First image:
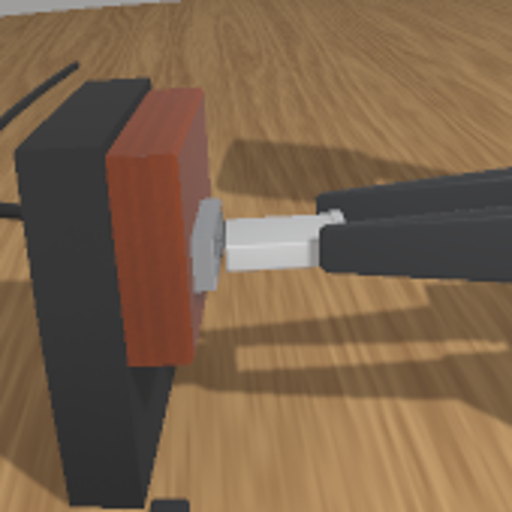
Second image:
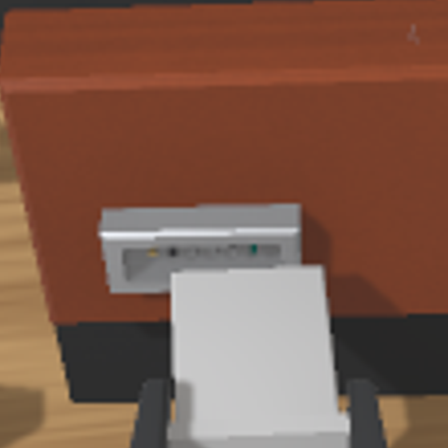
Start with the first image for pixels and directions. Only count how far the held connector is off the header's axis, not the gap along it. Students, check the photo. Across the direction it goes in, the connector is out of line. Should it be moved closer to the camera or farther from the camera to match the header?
Closer
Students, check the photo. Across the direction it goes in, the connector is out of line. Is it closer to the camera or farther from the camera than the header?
Farther
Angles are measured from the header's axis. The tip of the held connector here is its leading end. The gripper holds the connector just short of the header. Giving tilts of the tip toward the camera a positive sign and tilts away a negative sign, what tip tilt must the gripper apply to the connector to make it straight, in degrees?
-4°
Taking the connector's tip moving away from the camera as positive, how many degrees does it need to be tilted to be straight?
4°
